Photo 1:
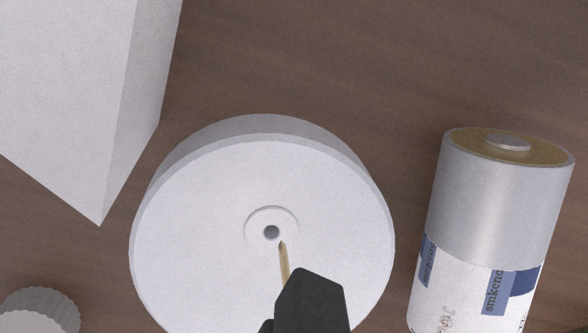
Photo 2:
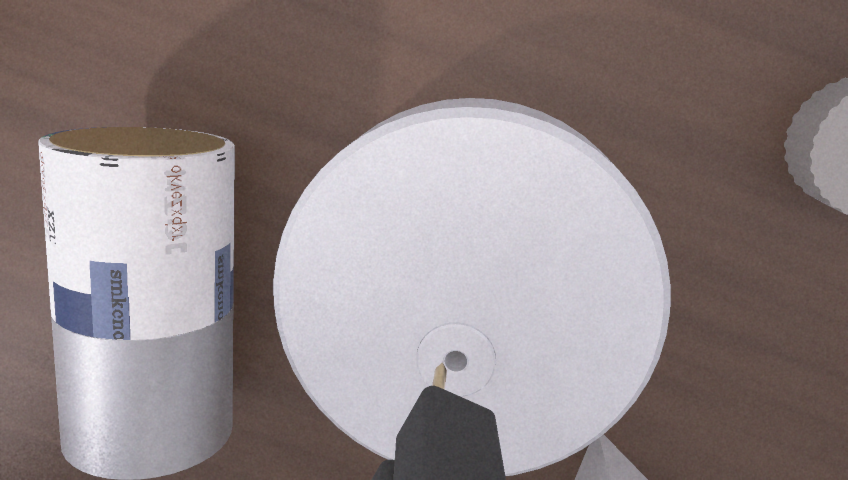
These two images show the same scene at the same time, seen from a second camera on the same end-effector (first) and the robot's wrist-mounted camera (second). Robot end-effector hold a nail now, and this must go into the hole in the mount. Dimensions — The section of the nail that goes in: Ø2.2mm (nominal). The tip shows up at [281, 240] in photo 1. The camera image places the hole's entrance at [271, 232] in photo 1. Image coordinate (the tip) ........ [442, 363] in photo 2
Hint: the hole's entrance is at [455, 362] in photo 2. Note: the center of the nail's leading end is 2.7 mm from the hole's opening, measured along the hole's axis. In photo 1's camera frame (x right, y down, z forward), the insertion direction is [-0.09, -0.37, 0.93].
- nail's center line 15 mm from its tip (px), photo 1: [285, 273]
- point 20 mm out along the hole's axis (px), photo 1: [276, 276]
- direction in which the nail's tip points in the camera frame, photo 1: [-0.09, -0.37, 0.93]
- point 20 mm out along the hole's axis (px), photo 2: [449, 418]
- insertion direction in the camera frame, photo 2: [0.09, -0.28, 0.96]
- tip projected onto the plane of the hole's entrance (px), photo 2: [443, 356]
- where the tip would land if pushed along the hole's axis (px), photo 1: [280, 235]
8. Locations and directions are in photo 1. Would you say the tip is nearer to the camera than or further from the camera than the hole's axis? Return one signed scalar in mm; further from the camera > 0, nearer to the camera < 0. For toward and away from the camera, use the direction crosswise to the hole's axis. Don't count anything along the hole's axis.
1.2
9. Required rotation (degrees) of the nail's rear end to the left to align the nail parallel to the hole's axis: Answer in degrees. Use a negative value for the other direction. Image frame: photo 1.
0.0
